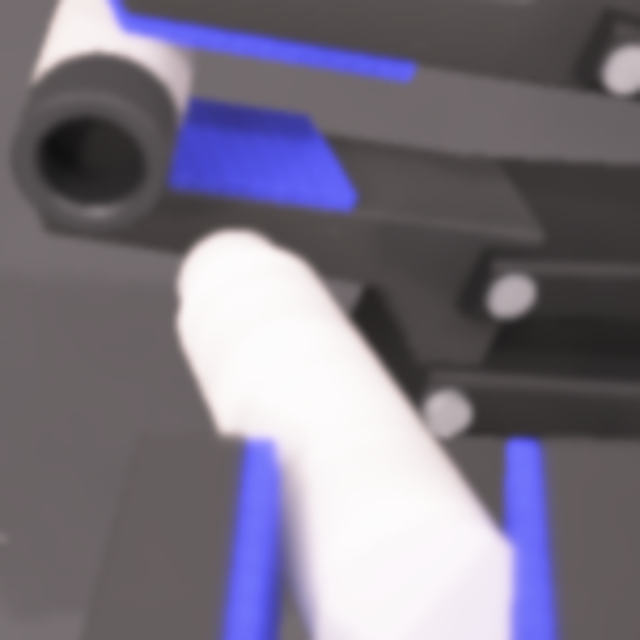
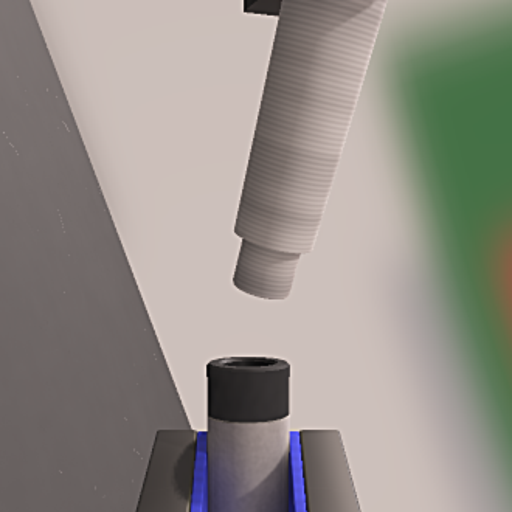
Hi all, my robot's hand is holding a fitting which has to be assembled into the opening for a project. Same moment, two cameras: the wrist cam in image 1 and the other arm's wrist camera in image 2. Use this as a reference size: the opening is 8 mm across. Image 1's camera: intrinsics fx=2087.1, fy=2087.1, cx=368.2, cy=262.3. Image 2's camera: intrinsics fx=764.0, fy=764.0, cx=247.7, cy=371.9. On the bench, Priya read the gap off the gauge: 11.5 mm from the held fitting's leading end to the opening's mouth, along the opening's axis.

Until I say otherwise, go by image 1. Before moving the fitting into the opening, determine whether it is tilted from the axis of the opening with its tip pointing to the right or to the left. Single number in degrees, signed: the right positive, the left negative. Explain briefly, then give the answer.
Tip at (231, 279)
30 mm back along its center line: (344, 478)
If it were straight, that would be at (192, 544)
The difference has a component of 133.1 px to the right
At about 16.63 px/mm, that's 133.1 / 16.63 = 8.0 mm
Its rear end leans asin(8.0 / 30) = 15° that way, so its tip points to the left
Answer: -15
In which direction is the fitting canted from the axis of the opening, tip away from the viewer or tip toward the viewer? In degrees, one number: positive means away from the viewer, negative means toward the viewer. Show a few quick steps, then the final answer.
Tip at (231, 279)
30 mm back along its center line: (344, 478)
If it were straight, that would be at (192, 544)
The difference has a component of 76.8 px toward the viewer
At about 13.19 px/mm, that's 76.8 / 13.19 = 5.8 mm
Its rear end leans asin(5.8 / 30) = 11° that way, so its tip points away from the viewer
Answer: 11
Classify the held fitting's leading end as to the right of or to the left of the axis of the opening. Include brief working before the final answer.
Tip at (231, 279), opening at (90, 166)
Gap along the axis ≈ 11.5 mm
Pushed straight in, it lands at (242, 200)
Its miss has a component of 155.9 px to the right
Scale that way ≈ 13.1 px/mm
Offset = 155.9 / 13.1 = 11.9 mm
Answer: right
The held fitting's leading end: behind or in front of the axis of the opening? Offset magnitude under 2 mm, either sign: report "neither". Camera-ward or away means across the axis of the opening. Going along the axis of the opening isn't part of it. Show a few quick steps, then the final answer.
Image 1: tip at (231, 279), opening at (90, 166)
Image 2: tip at (260, 289), opening at (248, 362)
Let g be the gap along the axis, d the offset away from image 1's camera, and s the offset to the right in image 1
s ≈ 11.9 mm
In image 1 it looks 5.2 mm out along the axis: 0.5 g + 0.86 d - 0.06 s = 5.2
In image 2 it looks 9.5 mm out along the axis: 0.99 g - 0.02 d - 0.15 s = 9.5
Solving: g = 11.4 mm, d = 0.2 mm
Answer: neither
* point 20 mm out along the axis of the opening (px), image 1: (51, 308)
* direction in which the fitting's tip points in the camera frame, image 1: [-0.28, -0.39, 0.88]
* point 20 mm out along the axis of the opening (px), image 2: (248, 224)
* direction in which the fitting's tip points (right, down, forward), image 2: [-0.23, 0.89, 0.39]
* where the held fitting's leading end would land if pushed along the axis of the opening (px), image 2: (260, 375)
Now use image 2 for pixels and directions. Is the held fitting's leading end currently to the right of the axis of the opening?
yes
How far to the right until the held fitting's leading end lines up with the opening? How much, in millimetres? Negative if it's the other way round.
-1.7
